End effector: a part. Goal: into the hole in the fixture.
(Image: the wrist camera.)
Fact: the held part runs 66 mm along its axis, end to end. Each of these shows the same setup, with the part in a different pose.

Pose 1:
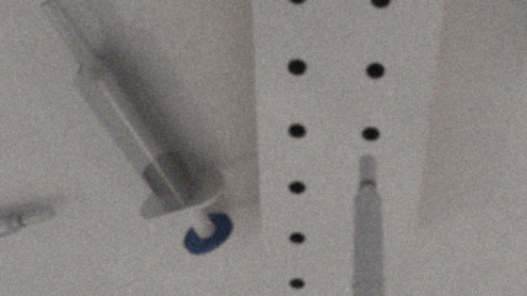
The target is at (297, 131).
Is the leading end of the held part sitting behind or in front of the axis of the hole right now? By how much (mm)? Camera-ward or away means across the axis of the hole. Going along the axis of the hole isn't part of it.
0 mm
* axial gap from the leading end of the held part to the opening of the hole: 9 mm

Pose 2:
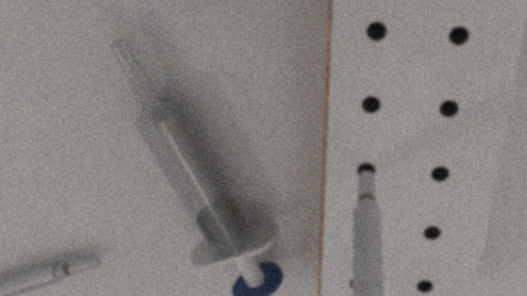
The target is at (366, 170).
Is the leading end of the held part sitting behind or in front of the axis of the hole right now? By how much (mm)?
0 mm
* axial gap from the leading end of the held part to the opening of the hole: 3 mm

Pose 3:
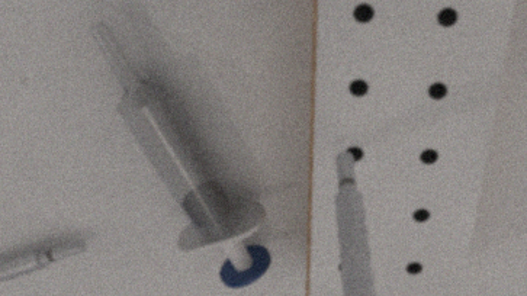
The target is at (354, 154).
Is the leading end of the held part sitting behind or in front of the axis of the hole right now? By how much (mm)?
in front, 1 mm
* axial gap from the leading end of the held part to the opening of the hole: 3 mm

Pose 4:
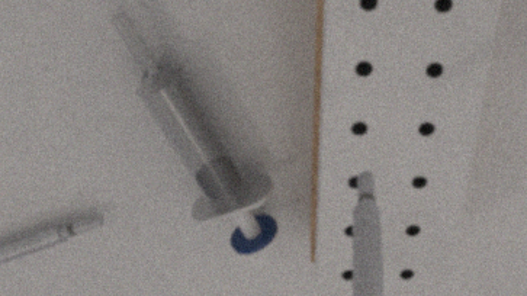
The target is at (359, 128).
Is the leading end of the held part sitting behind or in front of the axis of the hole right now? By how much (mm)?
in front, 1 mm
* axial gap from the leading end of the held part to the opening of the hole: 21 mm

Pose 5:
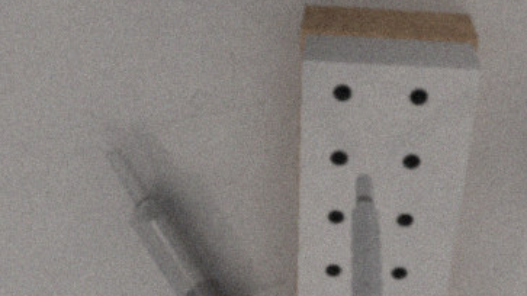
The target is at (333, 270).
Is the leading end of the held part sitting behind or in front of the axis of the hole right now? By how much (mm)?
in front, 32 mm
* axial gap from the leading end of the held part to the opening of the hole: 8 mm

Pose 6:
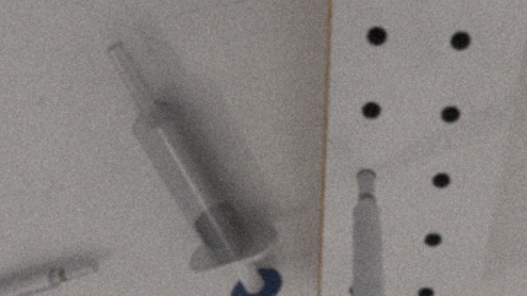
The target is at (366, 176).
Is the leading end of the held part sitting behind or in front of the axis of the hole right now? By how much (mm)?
0 mm
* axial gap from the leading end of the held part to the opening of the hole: 0 mm

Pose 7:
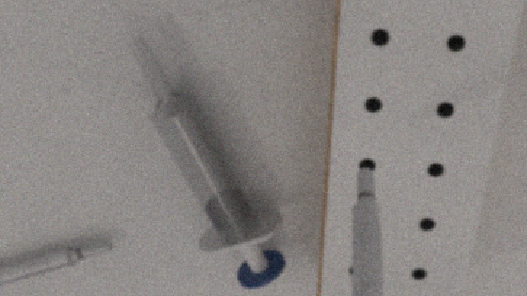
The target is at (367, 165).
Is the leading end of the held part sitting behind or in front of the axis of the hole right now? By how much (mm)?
in front, 7 mm
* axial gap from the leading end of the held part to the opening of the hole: 14 mm

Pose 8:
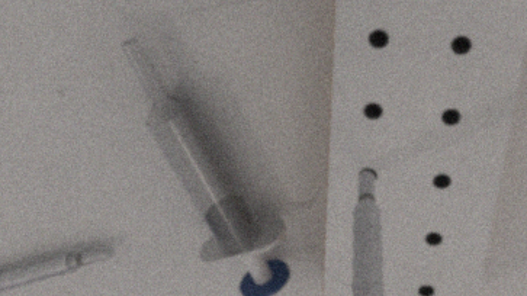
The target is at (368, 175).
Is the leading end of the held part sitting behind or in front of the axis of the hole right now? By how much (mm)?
in front, 1 mm
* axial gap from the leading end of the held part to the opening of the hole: 3 mm
